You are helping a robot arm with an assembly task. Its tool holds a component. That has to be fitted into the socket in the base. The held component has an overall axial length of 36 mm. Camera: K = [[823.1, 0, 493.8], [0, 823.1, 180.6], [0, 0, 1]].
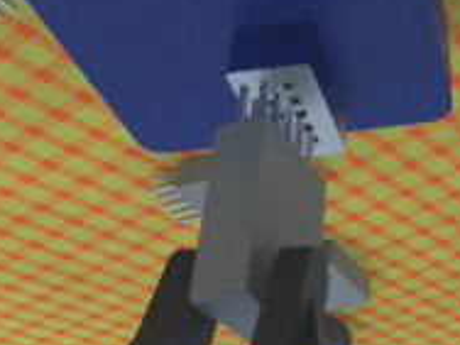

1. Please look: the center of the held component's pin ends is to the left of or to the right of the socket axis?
Left
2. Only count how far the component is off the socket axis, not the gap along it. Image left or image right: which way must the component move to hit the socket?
Image right
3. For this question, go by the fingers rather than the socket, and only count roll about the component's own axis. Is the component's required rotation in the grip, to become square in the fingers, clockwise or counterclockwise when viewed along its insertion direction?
Clockwise
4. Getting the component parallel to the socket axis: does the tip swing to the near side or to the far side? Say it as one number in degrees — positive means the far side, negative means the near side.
0.4
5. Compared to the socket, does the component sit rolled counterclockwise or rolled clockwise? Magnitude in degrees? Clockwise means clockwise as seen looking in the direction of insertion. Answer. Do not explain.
Counterclockwise, 11.7 degrees
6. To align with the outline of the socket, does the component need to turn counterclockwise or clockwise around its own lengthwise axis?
Clockwise
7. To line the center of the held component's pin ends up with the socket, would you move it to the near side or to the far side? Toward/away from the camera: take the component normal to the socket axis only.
Far side
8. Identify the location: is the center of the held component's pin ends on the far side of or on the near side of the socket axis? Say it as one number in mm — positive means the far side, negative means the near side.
-4.6
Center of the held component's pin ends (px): (279, 111)
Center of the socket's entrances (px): (289, 116)
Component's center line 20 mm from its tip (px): (267, 221)
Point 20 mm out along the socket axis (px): (281, 221)
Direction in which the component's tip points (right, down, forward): [-0.06, -0.83, 0.55]
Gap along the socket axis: 2.8 mm
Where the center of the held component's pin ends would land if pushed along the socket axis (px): (280, 97)
